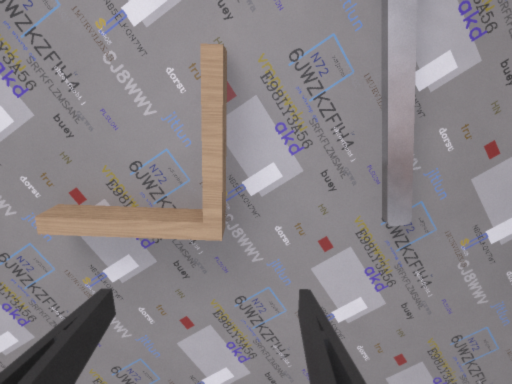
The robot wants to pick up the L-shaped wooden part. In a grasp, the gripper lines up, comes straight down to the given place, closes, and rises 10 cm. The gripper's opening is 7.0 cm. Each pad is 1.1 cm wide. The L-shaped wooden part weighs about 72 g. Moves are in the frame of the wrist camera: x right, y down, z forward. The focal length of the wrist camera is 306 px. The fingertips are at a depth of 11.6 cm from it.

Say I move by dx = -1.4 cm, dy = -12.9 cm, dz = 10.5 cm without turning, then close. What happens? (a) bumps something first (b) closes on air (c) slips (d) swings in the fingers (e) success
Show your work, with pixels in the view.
Open fingertips: [162, 71] and [259, 71]
Their height above the table: 1.3 cm
Way in: clear.
The fingers overlap it by 1.7 cm from their tips.
Width at the pads: 1.4 cm
Once gripped, the pads press on it head-on.
Weight: about 72 g
Center of mass: [171, 184], 9.2 cm horizontally from the middle of where it's gripped
The pads can hold that.
Answer: e
